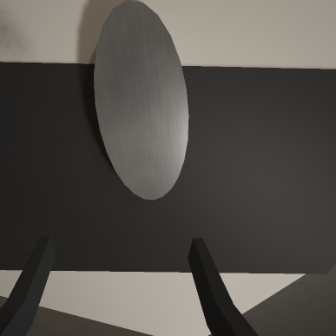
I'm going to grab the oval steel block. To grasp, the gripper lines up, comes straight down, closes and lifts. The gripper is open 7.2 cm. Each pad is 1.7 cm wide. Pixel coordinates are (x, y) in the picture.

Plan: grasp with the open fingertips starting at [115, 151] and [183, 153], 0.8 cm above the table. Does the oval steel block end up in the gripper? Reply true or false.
false
